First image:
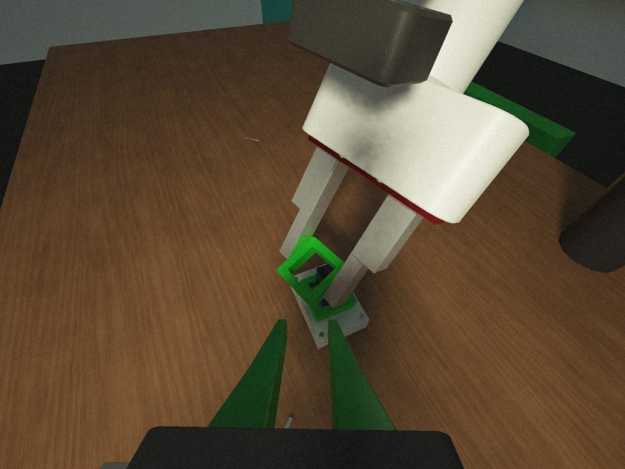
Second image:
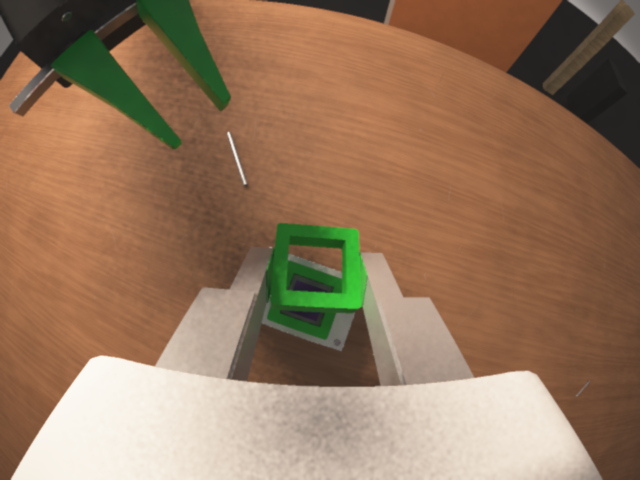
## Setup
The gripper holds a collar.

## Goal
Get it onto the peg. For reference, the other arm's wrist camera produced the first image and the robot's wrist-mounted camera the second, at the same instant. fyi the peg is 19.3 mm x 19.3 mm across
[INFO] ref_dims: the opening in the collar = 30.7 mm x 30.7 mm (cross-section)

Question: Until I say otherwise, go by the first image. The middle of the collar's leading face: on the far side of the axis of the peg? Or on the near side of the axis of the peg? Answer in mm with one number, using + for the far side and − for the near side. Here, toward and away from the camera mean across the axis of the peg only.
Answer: -9
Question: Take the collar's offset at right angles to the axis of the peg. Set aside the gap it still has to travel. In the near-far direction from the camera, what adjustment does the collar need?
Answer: Move it farther from the camera.
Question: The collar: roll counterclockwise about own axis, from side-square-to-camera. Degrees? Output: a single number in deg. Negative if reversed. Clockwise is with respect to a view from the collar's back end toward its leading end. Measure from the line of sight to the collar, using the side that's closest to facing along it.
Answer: +15
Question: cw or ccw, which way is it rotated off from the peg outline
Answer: ccw
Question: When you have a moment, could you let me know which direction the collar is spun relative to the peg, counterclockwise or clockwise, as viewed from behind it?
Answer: Counterclockwise
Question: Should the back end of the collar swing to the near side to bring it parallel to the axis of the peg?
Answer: no
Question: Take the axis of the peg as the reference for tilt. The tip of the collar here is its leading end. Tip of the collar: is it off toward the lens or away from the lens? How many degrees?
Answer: Away from the lens, 8°
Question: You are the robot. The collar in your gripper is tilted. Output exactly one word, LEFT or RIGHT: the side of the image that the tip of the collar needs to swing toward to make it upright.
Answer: LEFT
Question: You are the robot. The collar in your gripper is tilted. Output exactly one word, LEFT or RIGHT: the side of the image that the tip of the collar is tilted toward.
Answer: RIGHT
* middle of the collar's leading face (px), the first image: [314, 273]
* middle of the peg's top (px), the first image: [330, 272]
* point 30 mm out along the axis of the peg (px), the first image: [332, 254]
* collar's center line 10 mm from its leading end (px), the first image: [311, 269]
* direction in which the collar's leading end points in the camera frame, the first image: [0.23, 0.52, 0.82]
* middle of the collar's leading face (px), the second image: [314, 271]
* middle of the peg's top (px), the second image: [306, 300]
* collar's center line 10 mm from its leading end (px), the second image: [316, 265]
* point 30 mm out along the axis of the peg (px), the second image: [306, 301]
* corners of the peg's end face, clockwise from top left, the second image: [296, 279], [327, 290], [316, 321], [285, 310]
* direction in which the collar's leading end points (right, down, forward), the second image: [-0.13, 0.45, 0.89]
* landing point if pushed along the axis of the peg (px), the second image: [314, 273]
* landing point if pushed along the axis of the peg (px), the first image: [314, 279]
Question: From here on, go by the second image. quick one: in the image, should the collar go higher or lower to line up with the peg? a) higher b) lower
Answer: b
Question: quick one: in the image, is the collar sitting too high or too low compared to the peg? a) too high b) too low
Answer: a
